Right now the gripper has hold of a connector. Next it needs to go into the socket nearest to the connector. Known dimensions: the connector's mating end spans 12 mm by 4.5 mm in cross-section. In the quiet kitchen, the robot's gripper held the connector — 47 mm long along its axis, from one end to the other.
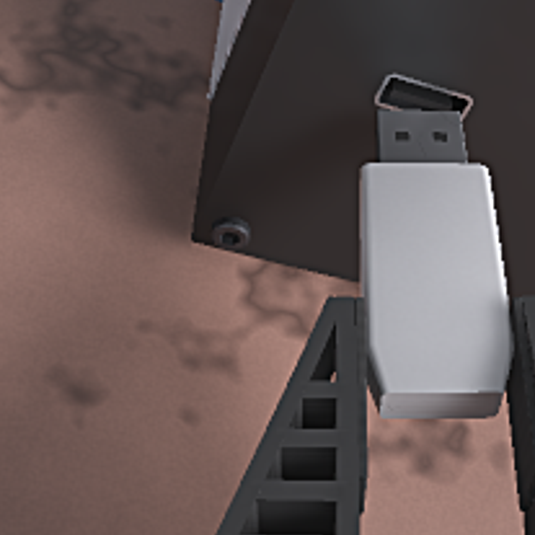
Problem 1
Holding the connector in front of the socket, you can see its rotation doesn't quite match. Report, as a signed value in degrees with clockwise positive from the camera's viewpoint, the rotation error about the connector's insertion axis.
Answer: -20 degrees

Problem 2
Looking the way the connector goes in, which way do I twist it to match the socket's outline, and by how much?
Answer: Clockwise, 20°

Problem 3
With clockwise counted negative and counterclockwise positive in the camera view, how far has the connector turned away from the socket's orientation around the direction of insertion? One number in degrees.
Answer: +20°

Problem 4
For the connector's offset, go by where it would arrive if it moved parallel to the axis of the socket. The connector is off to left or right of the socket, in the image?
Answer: Left

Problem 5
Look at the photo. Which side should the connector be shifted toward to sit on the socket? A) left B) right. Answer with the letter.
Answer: B

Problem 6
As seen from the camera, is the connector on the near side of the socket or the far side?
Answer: far

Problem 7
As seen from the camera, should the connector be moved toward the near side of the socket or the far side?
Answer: near

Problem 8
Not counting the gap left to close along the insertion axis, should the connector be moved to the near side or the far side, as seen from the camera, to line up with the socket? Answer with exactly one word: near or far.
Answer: near
